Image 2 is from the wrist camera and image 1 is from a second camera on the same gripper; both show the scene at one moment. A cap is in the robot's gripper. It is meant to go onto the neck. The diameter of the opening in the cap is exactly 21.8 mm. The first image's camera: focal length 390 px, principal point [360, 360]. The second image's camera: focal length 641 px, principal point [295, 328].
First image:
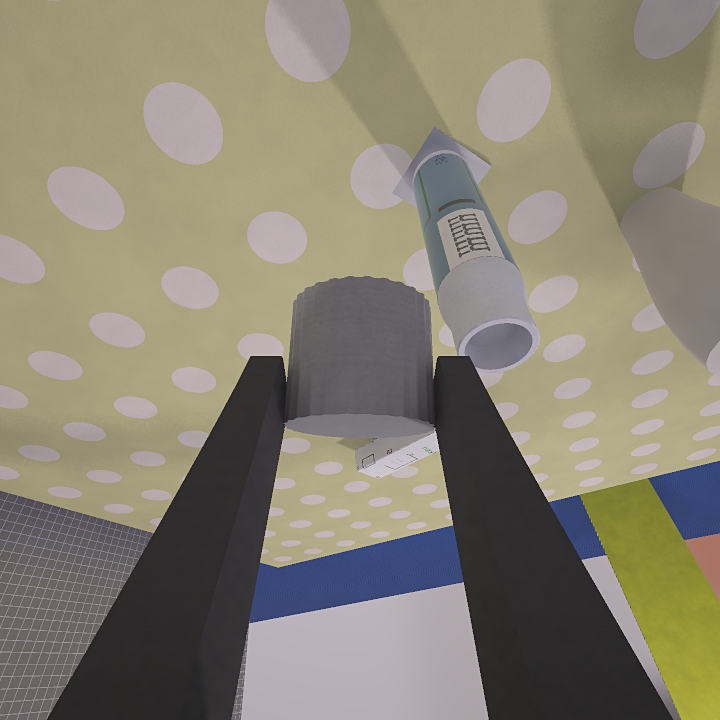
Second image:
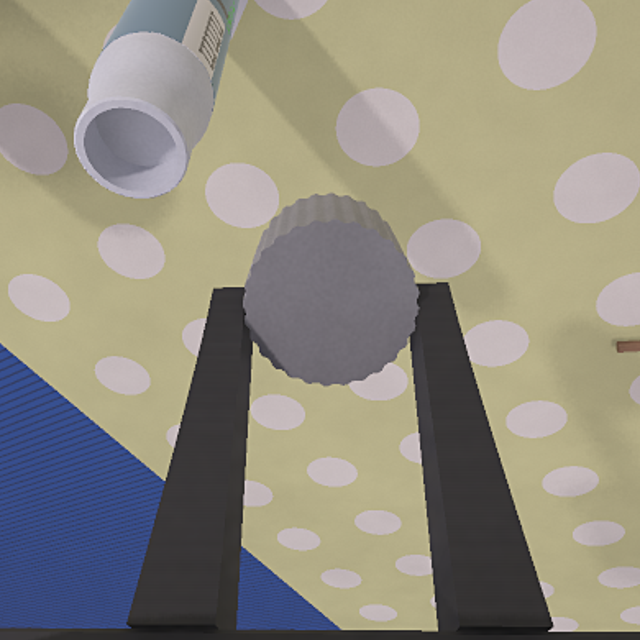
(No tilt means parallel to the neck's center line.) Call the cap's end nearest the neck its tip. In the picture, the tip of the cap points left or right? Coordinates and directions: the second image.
right

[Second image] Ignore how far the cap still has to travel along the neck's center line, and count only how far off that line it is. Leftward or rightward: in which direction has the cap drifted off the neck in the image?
Rightward

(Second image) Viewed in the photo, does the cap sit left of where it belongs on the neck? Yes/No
No

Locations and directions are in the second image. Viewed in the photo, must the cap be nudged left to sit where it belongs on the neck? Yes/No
Yes

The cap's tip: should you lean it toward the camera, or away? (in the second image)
toward

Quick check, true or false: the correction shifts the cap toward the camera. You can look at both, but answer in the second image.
True

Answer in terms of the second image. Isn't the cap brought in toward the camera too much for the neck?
No
